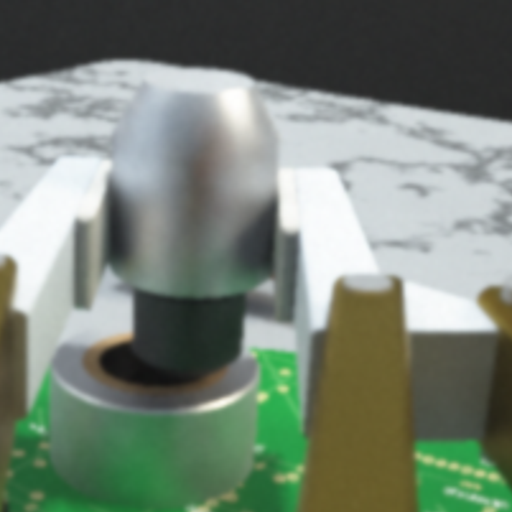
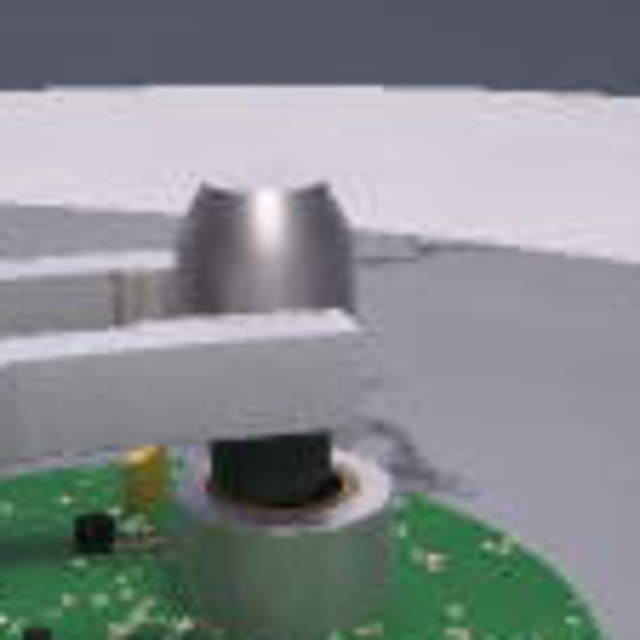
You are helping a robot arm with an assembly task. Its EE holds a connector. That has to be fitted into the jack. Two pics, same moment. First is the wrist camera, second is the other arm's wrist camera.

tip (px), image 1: [186, 360]
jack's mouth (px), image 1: [155, 361]
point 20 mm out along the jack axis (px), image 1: [160, 226]
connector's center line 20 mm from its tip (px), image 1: [193, 222]
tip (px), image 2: [270, 486]
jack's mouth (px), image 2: [283, 483]
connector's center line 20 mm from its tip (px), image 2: [267, 332]
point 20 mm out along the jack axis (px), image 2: [280, 332]
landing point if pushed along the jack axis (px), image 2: [270, 498]
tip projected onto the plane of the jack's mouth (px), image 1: [186, 371]

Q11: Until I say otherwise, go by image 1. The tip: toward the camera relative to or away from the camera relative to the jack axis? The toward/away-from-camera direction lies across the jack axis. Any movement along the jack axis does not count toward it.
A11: toward

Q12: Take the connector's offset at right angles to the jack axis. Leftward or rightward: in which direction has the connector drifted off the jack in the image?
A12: Rightward

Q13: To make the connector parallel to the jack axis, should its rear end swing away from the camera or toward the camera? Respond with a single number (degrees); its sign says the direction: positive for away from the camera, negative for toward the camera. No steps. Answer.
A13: 0.0

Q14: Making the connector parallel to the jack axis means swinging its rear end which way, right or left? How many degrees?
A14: 0.0 degrees

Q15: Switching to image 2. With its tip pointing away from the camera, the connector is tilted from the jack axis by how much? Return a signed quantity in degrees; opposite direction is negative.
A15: 0.0

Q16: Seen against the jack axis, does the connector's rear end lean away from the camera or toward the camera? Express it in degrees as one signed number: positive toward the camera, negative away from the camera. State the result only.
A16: 0.0
